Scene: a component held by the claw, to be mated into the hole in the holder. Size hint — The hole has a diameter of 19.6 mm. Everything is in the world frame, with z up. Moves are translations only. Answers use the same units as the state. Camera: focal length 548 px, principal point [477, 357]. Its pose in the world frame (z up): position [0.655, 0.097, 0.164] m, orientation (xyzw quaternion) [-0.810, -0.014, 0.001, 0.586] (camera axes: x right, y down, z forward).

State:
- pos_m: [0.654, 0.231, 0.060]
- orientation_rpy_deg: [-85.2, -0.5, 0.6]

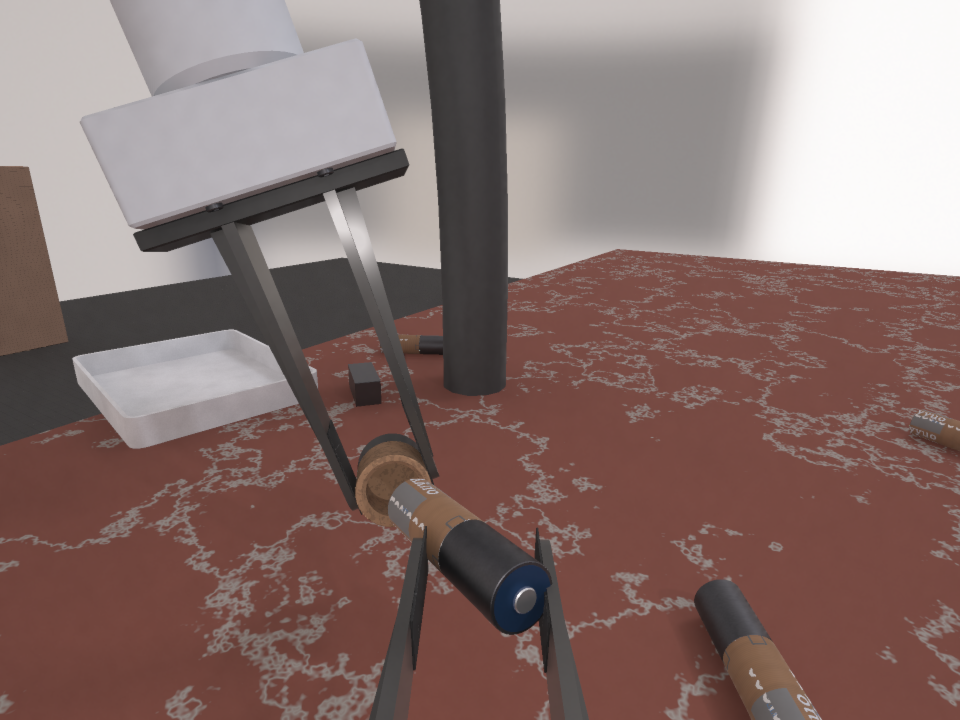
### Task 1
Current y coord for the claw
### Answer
0.231 m

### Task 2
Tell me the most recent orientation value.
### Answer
[-85.2, -0.5, 0.6]

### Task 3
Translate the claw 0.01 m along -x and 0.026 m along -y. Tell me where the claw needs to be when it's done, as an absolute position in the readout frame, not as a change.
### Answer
[0.644, 0.205, 0.060]

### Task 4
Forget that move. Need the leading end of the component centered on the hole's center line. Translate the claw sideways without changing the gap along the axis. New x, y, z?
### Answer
[0.648, 0.230, 0.062]
